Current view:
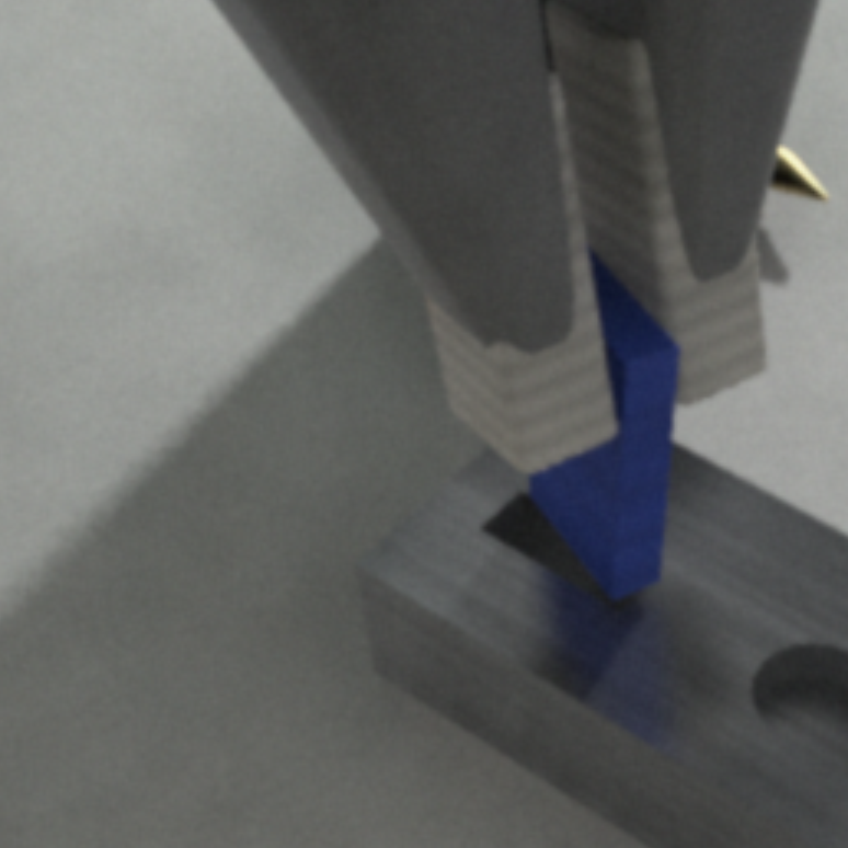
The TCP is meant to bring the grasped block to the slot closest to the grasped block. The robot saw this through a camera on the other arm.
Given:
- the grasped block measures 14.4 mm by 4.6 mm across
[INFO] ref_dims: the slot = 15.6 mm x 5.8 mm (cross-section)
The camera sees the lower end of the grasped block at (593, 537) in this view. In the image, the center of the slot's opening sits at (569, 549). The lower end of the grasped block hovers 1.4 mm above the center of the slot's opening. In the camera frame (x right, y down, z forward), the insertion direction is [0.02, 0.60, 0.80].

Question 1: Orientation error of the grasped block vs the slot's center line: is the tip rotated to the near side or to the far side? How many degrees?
near side, 1°

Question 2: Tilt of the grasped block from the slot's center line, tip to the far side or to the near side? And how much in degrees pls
near side, 1°

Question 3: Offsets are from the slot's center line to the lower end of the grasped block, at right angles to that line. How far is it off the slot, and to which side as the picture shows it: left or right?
2.1 mm to the right

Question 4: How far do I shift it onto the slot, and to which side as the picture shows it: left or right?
2.1 mm to the left

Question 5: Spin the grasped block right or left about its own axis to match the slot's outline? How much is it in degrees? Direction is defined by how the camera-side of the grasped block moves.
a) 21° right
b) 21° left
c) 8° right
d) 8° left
a

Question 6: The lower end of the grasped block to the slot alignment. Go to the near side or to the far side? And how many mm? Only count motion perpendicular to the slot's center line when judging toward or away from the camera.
near side, 0.1 mm

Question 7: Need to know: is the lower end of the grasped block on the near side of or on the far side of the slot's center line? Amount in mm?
far side, 0.1 mm

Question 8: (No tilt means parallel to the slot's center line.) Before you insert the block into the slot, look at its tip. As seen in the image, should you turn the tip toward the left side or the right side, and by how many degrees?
The right side, 3 degrees

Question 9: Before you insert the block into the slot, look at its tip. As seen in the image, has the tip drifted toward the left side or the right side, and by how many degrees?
The left side, 3 degrees

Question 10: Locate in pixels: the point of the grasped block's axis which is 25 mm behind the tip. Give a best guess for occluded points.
(603, 307)

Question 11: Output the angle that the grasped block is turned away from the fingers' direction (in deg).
15°

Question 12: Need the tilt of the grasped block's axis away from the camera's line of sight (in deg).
44°

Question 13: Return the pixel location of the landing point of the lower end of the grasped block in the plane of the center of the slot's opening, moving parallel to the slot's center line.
(593, 548)

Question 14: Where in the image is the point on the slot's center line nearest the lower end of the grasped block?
(568, 538)

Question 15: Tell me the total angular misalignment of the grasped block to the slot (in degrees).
3°
